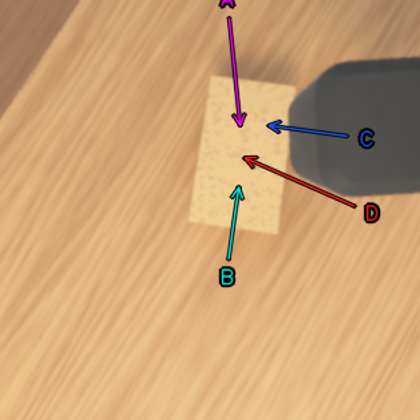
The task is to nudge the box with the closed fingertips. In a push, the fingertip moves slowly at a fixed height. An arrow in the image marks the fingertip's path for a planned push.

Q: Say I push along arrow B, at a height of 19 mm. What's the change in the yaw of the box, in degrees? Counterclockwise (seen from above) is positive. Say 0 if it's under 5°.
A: 0
